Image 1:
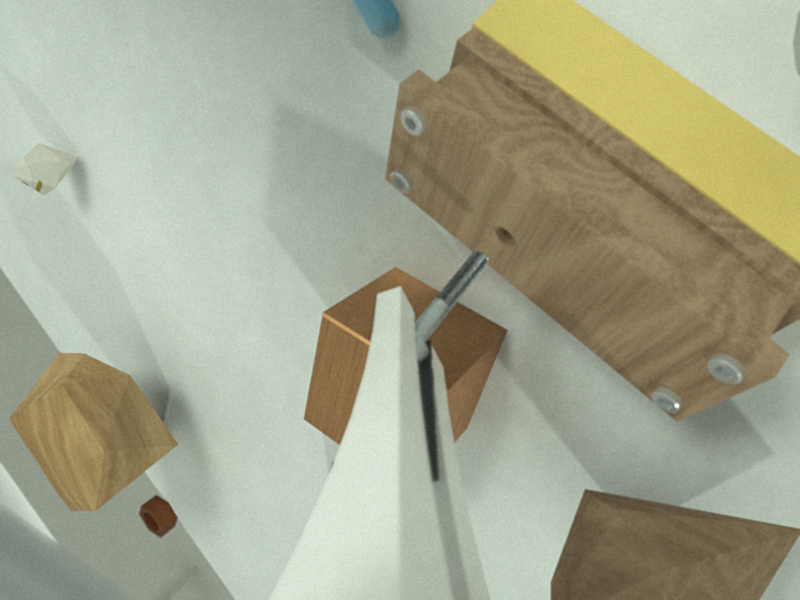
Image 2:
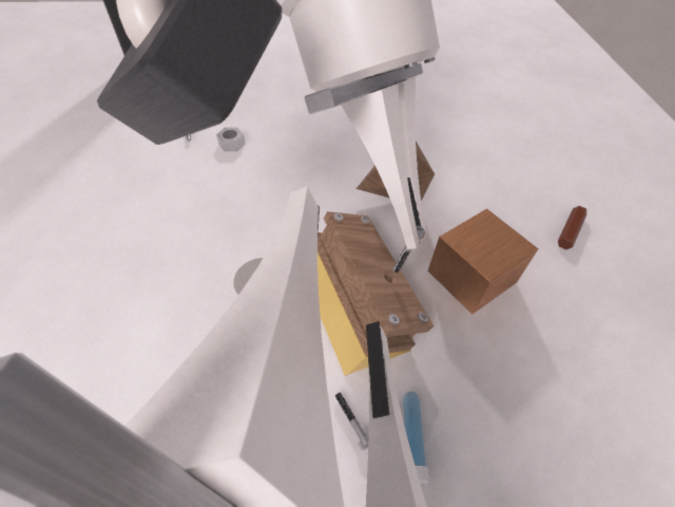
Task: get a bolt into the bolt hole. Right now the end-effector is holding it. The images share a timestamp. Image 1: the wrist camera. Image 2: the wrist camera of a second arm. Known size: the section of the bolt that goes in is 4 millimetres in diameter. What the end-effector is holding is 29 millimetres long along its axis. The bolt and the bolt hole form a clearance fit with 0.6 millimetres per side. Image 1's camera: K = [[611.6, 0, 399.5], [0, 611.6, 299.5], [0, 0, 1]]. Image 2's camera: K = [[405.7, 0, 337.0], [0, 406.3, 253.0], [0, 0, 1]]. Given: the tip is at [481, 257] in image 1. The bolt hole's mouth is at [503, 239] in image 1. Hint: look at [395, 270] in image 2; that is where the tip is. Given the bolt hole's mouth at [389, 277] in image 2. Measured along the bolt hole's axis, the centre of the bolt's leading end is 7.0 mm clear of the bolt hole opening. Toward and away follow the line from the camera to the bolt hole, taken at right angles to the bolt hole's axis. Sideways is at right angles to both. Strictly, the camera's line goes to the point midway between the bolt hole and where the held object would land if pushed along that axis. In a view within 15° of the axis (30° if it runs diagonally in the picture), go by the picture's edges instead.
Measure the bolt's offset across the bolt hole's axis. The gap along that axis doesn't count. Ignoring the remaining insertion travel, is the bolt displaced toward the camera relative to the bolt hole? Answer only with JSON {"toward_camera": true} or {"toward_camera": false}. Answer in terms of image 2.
{"toward_camera": true}
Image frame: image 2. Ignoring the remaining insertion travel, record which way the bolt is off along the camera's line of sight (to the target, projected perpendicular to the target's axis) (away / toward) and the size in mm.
Toward, 0.6 mm
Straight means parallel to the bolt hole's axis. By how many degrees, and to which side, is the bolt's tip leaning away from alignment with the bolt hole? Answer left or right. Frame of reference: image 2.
8 degrees, right
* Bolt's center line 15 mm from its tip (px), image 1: [441, 305]
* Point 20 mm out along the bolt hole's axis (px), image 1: [442, 299]
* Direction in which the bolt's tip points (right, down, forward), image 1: [0.58, -0.67, 0.47]
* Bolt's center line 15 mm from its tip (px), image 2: [407, 249]
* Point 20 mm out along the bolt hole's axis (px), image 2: [408, 253]
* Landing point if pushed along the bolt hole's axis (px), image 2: [389, 278]
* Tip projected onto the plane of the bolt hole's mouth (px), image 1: [501, 236]
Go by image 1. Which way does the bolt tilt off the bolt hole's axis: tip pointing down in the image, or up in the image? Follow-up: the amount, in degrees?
5° up
